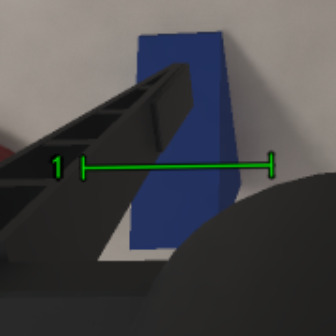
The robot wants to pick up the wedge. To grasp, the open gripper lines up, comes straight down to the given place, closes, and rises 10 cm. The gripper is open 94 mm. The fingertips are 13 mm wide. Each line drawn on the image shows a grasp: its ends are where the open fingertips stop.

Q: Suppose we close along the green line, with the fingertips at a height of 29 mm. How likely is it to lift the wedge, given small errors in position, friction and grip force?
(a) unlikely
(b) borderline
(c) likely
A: c
